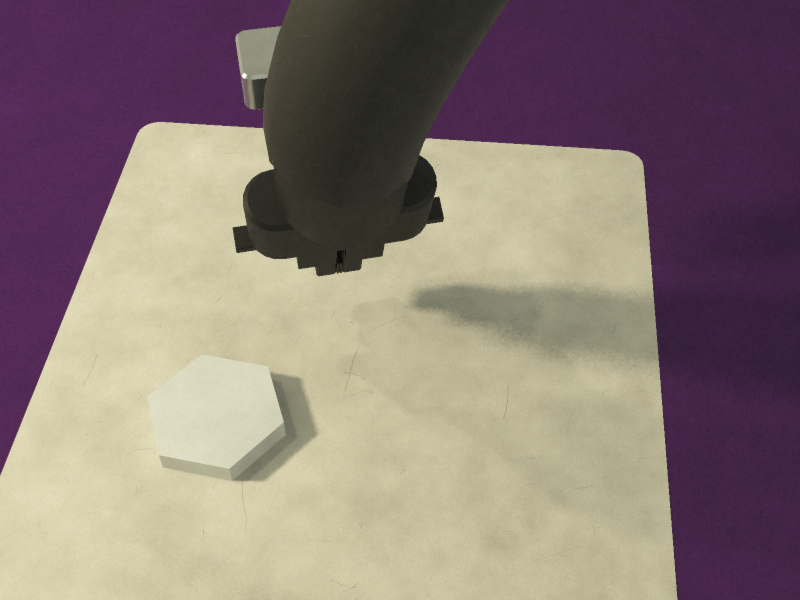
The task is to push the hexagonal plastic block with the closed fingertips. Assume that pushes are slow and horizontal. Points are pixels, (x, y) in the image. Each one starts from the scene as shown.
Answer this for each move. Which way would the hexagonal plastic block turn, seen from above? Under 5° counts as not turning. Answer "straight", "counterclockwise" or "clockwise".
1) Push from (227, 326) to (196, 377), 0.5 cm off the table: counterclockwise
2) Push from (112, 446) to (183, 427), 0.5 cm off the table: straight
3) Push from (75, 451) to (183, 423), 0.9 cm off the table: straight
